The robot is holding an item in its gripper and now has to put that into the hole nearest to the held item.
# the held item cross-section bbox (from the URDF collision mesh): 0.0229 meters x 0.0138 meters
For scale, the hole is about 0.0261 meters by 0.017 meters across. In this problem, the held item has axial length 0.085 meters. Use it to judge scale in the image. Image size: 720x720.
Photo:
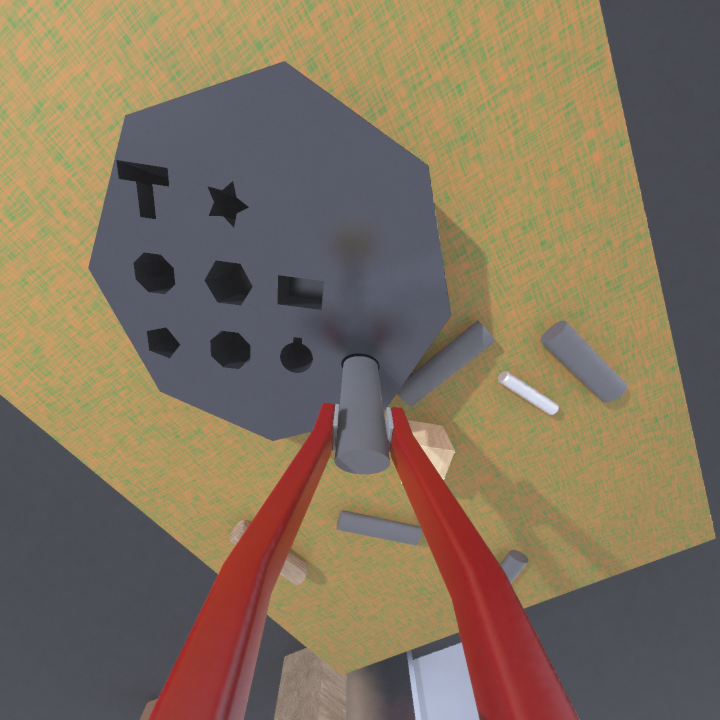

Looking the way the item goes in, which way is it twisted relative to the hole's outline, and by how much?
Counterclockwise, 3°

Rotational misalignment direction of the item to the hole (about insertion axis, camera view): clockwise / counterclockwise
counterclockwise

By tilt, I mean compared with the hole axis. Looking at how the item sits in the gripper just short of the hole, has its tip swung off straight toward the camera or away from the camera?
Its tip has swung 6° toward the camera.

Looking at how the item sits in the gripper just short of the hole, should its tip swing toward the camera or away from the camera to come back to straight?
Its tip should swing 6° away from the camera.

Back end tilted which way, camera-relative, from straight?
Away from the camera.
